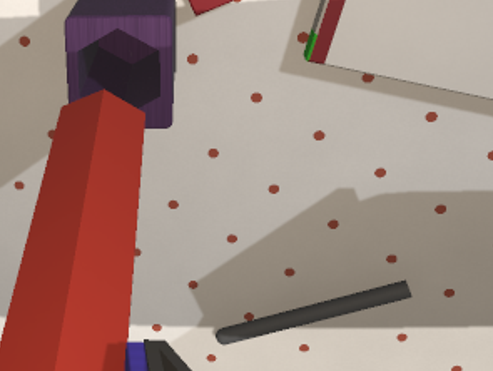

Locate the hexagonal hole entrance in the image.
(118, 74)
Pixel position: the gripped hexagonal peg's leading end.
(102, 127)
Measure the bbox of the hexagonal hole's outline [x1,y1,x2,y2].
[77, 30, 160, 115]
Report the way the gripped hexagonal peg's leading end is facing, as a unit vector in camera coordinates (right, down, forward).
[0.12, -0.51, 0.85]
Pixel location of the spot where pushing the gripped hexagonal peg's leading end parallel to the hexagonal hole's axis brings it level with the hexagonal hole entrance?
(106, 113)
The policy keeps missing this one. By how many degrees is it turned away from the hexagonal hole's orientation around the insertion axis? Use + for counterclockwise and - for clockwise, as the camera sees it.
-5°
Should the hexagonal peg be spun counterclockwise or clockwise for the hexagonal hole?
Counterclockwise
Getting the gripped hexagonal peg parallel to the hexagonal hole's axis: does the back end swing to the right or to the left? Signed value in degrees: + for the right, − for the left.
-3
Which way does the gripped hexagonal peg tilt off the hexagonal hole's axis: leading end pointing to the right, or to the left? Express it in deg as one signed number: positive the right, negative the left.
-3
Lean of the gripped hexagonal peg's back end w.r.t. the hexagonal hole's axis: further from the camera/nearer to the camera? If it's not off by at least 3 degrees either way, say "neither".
further
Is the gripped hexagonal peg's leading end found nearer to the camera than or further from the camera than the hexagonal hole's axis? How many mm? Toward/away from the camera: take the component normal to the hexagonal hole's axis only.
9 mm further
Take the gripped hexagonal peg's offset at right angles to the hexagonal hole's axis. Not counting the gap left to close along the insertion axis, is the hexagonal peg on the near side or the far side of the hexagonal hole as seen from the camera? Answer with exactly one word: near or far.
far
